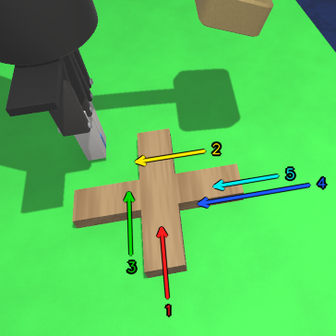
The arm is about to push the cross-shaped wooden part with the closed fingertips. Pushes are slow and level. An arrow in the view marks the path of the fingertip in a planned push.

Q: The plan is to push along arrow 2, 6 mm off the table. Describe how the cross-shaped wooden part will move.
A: It slides, and turns counterclockwise by about 30° (seen from above).
